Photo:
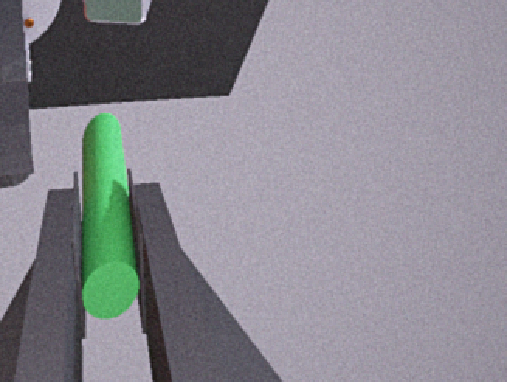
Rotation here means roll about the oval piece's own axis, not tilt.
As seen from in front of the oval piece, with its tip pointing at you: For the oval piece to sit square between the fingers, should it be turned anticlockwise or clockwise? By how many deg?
15.4° clockwise
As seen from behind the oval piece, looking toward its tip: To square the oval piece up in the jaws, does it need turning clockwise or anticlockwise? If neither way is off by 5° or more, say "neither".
anticlockwise
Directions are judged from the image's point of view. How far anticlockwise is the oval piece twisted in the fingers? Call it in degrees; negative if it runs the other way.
-15.4
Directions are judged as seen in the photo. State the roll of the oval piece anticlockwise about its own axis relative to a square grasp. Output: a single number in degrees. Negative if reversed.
-15.4
